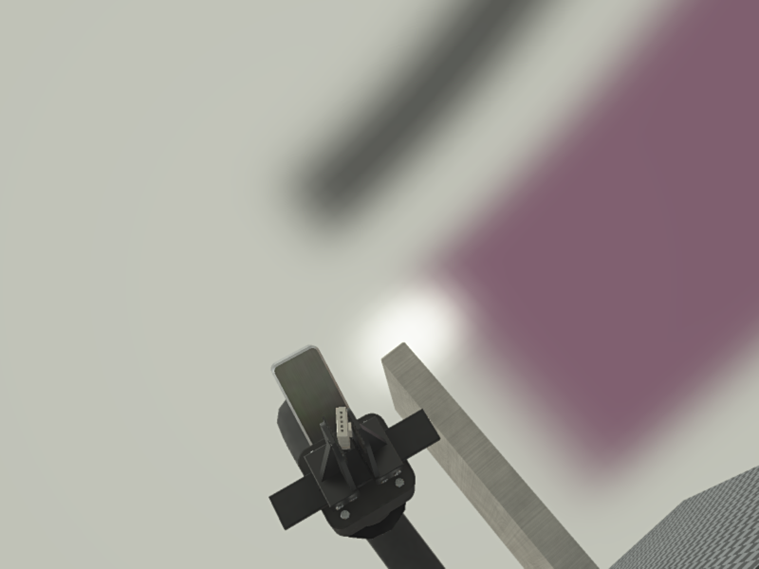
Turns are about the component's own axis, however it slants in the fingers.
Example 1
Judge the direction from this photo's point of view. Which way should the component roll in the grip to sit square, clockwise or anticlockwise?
anticlockwise
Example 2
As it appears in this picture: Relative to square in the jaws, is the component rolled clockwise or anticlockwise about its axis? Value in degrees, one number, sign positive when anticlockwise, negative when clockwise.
-25
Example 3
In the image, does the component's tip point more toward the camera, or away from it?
toward
